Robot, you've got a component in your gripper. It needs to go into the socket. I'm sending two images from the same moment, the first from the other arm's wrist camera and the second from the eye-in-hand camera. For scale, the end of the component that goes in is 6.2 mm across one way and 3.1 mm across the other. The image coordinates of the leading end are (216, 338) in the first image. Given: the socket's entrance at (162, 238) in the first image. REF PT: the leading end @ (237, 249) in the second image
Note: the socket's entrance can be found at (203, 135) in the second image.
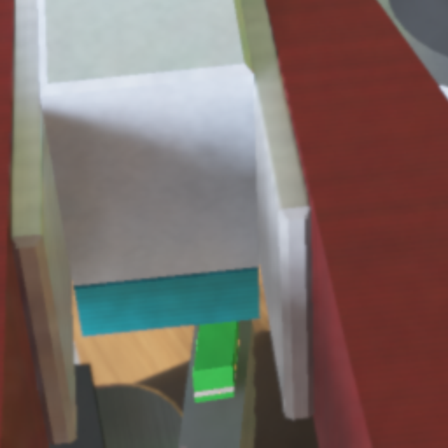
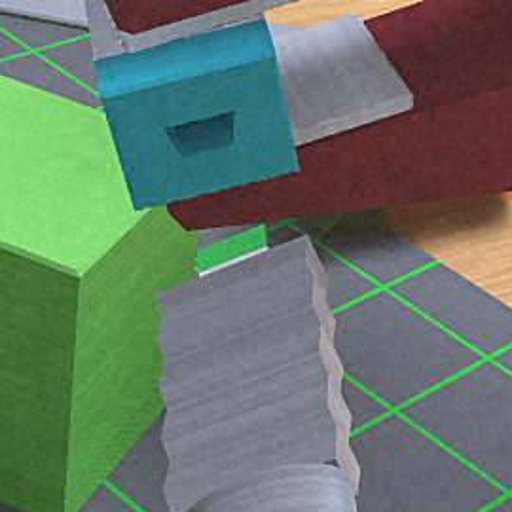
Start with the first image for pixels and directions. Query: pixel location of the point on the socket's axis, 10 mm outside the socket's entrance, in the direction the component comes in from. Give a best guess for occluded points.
(170, 315)
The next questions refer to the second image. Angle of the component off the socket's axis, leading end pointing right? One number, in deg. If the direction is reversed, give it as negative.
5
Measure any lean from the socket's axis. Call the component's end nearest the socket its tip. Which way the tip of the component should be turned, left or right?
It should be turned to the left.
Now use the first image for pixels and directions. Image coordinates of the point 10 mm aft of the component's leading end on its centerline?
(219, 396)
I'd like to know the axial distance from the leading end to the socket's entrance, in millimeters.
13.0
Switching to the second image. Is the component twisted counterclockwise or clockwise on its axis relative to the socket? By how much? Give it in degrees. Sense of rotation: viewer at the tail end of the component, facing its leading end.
13 deg counterclockwise
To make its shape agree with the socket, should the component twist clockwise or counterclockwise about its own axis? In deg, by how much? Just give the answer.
13 deg clockwise
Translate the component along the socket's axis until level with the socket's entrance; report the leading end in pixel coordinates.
(217, 166)
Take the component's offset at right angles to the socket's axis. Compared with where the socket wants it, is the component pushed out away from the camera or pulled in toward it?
Pushed out
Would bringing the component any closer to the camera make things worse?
No
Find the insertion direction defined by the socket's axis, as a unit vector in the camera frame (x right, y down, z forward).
[-0.17, -0.72, 0.67]
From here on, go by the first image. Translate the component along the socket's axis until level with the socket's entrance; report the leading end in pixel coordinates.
(210, 240)
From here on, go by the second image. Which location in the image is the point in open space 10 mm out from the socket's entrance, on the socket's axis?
(217, 198)
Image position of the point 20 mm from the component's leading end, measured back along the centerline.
(254, 404)
